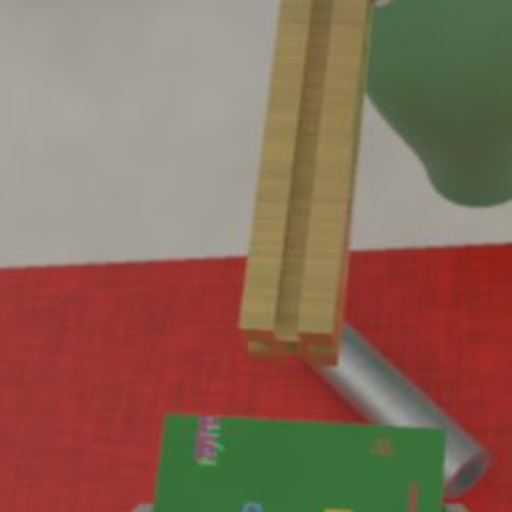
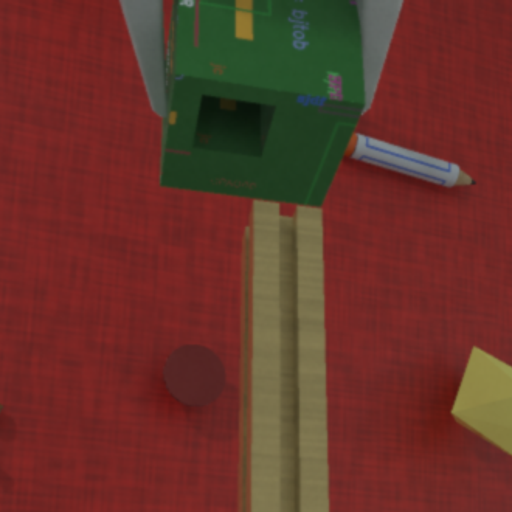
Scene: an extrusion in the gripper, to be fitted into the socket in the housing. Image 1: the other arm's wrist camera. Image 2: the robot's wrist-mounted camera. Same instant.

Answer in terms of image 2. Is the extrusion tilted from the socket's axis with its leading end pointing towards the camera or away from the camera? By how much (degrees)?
Towards, 1 degree

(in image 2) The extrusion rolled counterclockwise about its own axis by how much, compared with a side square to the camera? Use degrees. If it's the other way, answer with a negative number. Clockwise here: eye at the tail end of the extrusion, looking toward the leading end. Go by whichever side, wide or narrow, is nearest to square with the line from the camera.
-13

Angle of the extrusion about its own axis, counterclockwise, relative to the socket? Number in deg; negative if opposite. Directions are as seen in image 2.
1

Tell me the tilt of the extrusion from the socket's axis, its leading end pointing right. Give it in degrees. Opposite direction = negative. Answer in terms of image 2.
1

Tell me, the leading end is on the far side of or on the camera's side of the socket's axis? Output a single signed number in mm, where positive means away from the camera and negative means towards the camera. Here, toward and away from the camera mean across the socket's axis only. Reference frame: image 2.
10.4

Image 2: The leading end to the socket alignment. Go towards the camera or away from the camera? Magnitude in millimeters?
Towards, 10.4 mm
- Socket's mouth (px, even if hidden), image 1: (352, 444)
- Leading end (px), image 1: (290, 348)
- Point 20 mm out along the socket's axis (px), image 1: (362, 322)
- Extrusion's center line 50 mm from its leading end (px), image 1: (319, 87)
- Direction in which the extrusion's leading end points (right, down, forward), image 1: [-0.10, 0.96, -0.28]
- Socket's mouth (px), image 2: (232, 127)
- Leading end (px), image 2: (280, 225)
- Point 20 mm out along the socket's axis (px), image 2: (232, 202)
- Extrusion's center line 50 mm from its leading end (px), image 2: (281, 433)
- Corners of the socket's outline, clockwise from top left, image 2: (201, 94), (276, 105), (261, 157), (192, 147)
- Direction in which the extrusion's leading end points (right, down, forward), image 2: [0.00, -0.95, 0.33]
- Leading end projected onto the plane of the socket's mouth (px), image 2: (279, 160)
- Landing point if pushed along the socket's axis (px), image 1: (280, 453)
